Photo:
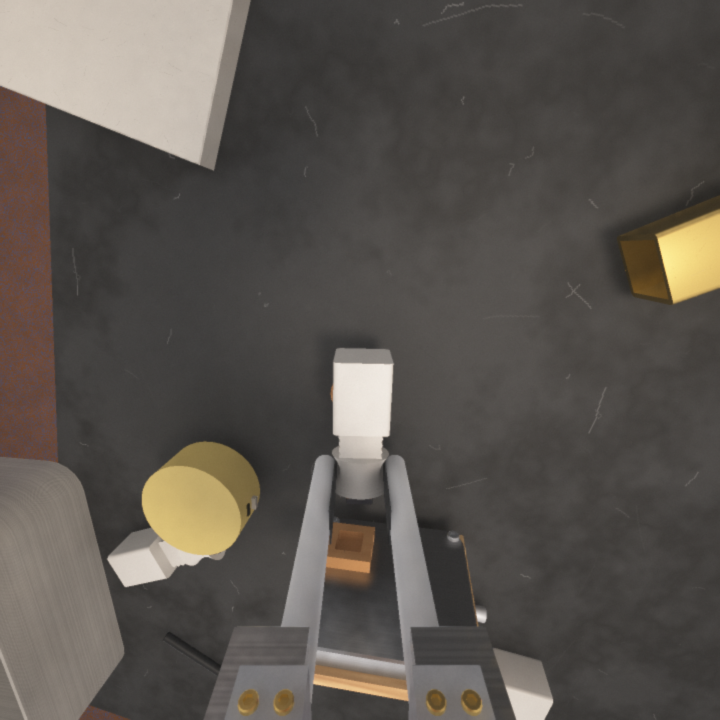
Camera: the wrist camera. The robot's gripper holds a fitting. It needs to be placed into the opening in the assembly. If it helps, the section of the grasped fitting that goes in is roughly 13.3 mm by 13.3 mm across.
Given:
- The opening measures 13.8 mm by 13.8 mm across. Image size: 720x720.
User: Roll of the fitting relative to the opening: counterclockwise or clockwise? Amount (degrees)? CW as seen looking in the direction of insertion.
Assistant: counterclockwise, 8°
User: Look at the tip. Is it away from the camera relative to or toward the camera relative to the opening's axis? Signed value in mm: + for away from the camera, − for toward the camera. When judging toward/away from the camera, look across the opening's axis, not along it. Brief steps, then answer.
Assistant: Tip at [359, 496], opening at [349, 540]
Gap along the axis ≈ 27.7 mm
Pushed straight in, it lands at [358, 539]
Its miss has a component of 1.1 px away from the camera
Scale that way ≈ 1.41 px/mm
Offset = 1.1 / 1.41 = 0.8 mm
Final answer: +0.8
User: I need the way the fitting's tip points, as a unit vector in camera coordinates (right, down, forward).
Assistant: [-0.02, 0.96, 0.29]
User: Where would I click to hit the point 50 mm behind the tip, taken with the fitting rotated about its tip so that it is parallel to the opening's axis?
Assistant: [361, 407]
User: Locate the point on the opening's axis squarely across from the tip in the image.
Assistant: [350, 497]
